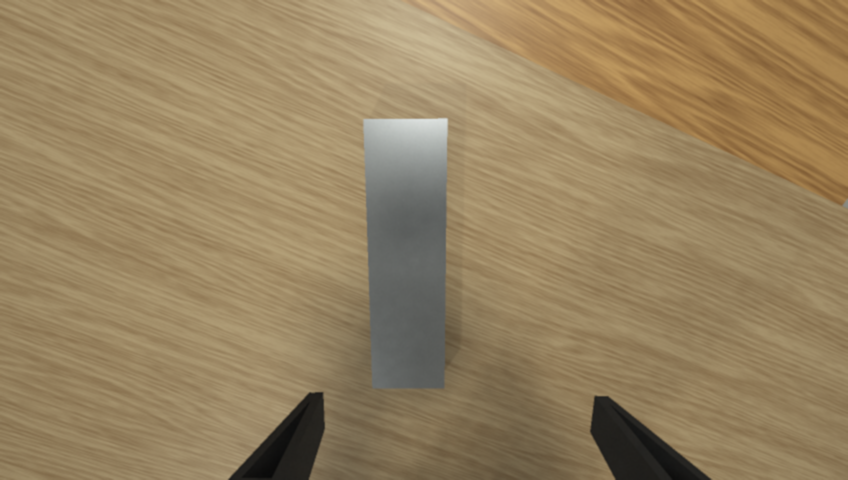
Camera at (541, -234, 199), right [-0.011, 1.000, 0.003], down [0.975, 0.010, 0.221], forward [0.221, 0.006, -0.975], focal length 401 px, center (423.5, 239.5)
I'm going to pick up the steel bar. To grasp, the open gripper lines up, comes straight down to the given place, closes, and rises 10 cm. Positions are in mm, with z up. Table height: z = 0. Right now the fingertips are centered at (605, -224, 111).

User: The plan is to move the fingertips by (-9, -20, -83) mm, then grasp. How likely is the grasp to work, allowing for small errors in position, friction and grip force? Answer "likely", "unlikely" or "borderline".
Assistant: unlikely

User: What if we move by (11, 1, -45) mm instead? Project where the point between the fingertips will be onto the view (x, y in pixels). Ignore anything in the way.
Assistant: (450, 359)

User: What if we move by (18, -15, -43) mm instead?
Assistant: (405, 378)

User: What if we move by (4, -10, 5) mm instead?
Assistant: (419, 442)
